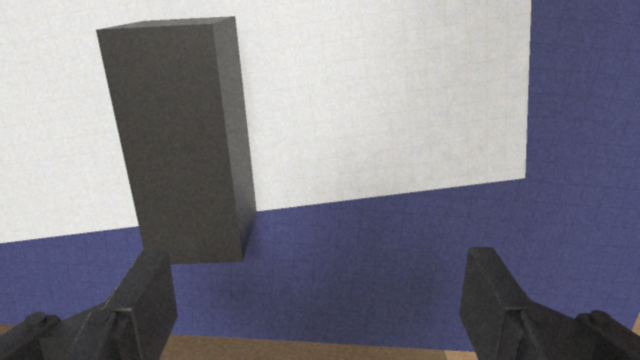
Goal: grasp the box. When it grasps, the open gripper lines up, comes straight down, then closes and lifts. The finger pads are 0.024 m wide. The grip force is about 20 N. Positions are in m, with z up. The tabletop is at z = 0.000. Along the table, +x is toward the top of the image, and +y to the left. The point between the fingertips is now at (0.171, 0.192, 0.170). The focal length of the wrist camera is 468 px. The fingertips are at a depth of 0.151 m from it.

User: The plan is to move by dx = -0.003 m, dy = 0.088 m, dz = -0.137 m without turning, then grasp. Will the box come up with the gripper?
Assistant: Yes.

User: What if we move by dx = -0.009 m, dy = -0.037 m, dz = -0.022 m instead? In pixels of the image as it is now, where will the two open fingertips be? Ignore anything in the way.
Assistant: (292, 269) and (542, 268)

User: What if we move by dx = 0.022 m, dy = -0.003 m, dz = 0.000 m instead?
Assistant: (173, 222) and (479, 221)

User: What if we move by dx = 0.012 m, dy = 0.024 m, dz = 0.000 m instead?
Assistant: (91, 251) and (389, 250)

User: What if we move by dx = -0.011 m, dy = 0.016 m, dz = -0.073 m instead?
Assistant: (186, 213) and (382, 212)
